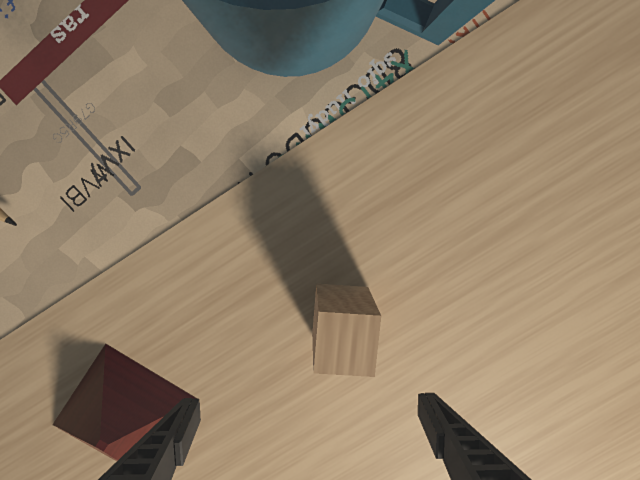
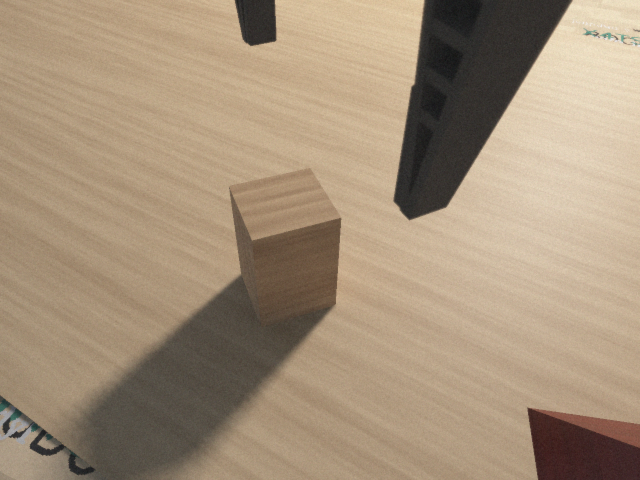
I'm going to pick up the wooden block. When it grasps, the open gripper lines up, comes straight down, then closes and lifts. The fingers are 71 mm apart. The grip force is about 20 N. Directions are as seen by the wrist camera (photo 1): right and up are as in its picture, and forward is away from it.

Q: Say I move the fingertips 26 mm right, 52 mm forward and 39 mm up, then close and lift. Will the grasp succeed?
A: No

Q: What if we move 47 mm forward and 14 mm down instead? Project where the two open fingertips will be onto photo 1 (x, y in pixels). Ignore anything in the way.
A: [228, 401] and [394, 397]

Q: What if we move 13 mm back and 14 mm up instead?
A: [189, 379] and [426, 373]

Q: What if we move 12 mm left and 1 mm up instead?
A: [163, 405] and [380, 399]

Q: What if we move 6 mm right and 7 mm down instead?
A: [218, 429] and [434, 423]
